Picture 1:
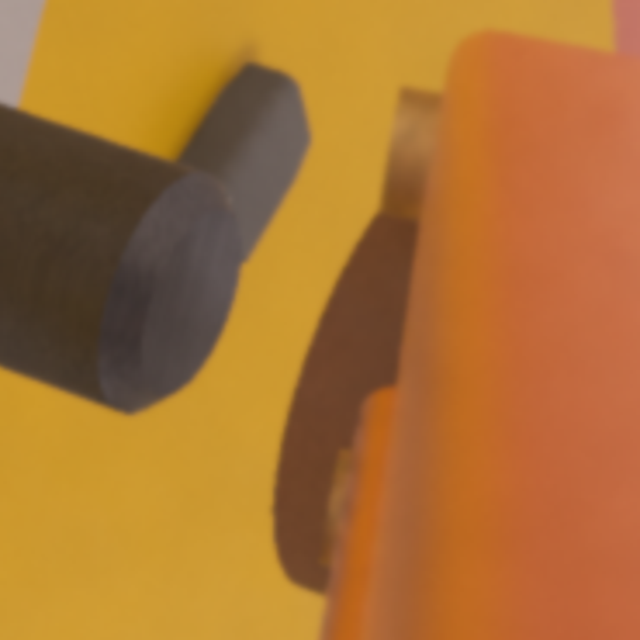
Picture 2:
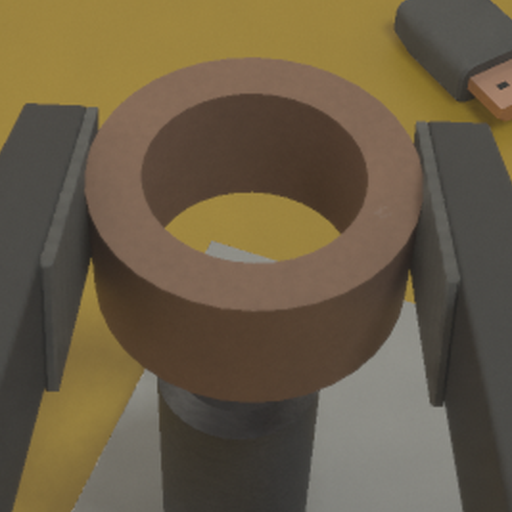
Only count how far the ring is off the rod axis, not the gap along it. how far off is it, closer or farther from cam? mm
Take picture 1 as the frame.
farther, 1.1 mm
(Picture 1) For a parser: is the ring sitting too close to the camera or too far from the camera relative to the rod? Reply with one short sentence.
It is too far from the camera.
